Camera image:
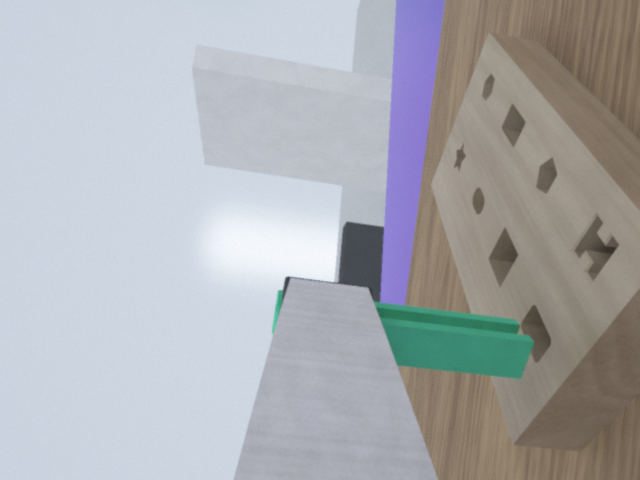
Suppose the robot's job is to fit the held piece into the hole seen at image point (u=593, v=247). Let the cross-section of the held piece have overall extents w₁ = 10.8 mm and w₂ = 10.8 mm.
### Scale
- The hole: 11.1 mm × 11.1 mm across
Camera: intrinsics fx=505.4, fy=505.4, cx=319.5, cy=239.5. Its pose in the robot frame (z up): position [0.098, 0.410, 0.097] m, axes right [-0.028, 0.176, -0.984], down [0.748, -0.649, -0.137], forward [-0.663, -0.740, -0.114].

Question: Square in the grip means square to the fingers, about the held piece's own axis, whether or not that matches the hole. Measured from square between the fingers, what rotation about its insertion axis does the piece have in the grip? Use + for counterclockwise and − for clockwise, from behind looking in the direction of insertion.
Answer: 18°
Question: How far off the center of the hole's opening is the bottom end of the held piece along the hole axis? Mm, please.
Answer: 8 mm
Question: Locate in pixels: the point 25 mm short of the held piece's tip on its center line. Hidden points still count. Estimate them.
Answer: (424, 337)
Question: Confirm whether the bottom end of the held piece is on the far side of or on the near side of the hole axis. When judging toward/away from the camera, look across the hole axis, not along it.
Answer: Far side
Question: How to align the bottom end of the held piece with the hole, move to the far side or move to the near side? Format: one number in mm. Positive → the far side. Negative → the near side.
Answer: -13
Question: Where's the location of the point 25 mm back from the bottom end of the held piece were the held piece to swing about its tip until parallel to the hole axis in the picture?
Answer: (423, 337)
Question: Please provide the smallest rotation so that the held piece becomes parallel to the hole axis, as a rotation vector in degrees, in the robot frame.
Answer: [0, 0, 0]
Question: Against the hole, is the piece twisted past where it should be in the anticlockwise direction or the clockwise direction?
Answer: anticlockwise
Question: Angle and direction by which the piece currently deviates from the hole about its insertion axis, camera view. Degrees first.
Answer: 18° counterclockwise
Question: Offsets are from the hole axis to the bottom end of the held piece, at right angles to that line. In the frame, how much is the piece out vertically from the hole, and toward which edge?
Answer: 27 mm, toward the bottom edge
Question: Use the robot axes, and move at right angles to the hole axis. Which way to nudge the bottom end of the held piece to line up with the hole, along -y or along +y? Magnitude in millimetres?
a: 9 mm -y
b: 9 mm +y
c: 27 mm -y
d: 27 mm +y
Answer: d
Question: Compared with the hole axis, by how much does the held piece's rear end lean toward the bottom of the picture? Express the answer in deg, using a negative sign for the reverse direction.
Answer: 0
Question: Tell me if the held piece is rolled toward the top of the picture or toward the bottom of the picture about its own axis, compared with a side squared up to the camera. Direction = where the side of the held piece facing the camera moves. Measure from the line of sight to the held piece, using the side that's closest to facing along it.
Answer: Down
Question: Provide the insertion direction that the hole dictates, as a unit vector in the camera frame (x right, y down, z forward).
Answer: [0.98, 0.14, 0.11]
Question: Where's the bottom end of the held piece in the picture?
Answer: (518, 348)
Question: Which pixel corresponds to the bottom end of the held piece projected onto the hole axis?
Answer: (560, 242)
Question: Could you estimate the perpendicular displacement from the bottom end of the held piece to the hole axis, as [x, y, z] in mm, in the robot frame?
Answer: [-12.6, 26.8, 0.0]
